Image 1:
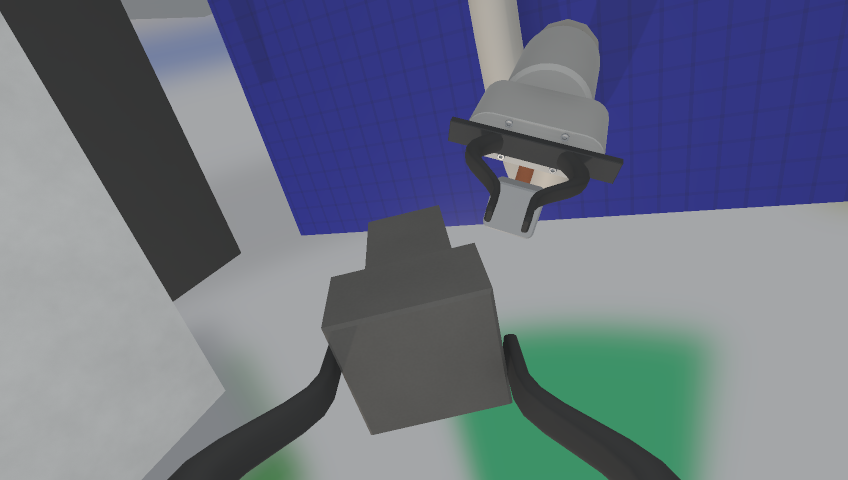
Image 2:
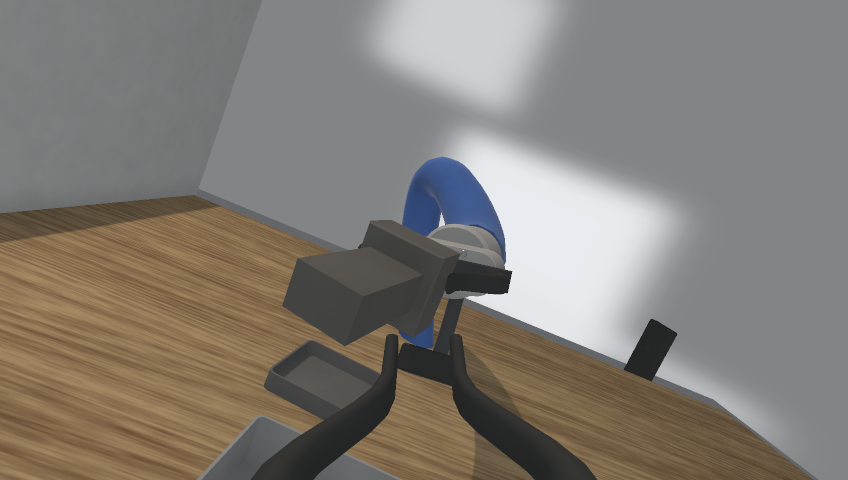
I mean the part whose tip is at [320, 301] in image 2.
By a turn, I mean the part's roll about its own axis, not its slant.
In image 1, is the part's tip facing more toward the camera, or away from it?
Away
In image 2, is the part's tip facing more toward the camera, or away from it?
Toward
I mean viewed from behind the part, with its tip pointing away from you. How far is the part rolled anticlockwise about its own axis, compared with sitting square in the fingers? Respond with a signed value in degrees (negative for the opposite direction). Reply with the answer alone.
13
